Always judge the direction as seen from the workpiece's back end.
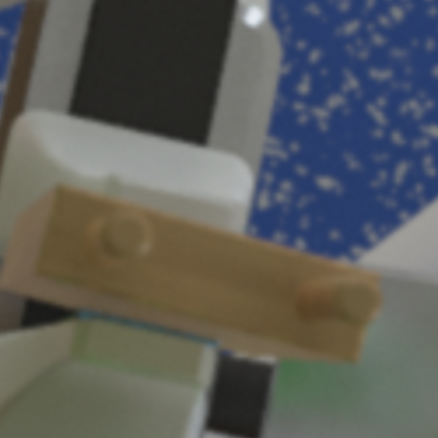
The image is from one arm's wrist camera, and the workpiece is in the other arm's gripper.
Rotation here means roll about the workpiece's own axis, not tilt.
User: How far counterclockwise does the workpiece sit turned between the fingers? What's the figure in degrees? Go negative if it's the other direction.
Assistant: 3
